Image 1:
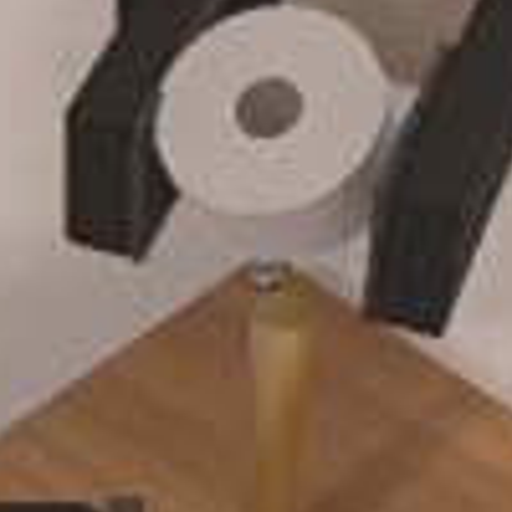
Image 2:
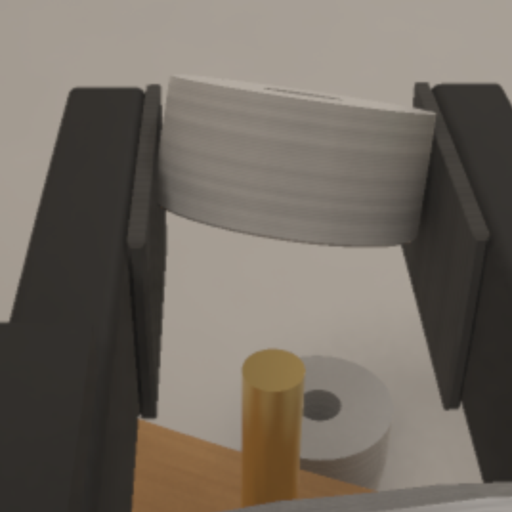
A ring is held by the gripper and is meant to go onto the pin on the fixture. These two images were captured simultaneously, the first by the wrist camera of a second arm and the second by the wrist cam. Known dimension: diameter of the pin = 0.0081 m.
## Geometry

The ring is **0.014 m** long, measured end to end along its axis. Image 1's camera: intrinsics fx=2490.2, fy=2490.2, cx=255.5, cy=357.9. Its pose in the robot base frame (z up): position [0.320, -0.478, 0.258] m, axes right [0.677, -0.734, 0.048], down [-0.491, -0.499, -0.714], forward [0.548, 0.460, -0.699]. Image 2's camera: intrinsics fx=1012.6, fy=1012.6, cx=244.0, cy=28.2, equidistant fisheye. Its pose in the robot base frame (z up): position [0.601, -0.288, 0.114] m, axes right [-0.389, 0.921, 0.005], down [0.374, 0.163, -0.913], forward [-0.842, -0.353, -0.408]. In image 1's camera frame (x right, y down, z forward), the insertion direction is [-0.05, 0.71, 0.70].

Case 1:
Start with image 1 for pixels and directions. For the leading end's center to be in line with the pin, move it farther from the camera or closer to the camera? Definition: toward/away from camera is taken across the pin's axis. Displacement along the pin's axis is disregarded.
Closer
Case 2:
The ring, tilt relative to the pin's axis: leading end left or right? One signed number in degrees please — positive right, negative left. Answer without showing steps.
15
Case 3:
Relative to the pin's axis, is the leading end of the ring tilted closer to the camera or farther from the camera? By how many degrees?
22 deg farther
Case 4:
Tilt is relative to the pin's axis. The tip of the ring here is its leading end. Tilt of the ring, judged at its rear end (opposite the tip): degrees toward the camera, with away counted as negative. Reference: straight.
22°
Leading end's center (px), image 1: (293, 160)
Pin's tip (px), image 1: (282, 310)
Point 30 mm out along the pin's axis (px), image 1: (295, 141)
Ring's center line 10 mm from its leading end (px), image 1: (275, 123)
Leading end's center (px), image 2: (284, 217)
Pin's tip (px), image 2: (273, 369)
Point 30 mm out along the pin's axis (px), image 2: (279, 171)
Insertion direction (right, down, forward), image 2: [0.00, 0.91, 0.41]
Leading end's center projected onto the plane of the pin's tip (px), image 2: (278, 379)
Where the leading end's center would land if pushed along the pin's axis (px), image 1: (282, 301)
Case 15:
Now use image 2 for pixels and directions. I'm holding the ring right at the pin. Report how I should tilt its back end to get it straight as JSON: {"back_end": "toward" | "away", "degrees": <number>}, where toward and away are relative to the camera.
{"back_end": "toward", "degrees": 26}
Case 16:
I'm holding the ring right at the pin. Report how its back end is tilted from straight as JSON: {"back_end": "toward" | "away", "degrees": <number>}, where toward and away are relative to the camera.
{"back_end": "away", "degrees": 26}
